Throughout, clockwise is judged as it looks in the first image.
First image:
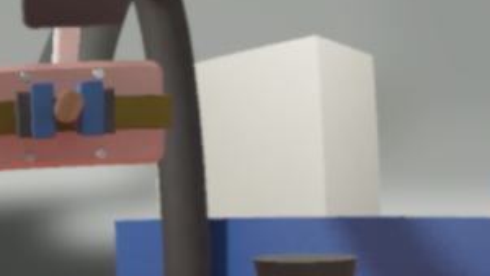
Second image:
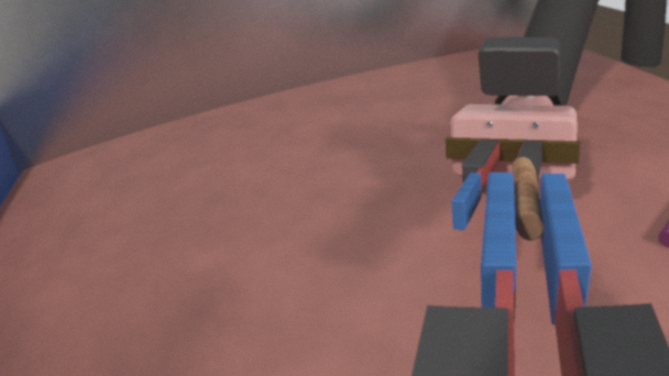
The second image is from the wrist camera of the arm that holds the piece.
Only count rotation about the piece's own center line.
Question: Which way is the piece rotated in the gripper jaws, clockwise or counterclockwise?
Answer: Clockwise

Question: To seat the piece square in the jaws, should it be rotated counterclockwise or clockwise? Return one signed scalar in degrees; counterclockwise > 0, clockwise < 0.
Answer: 25.4
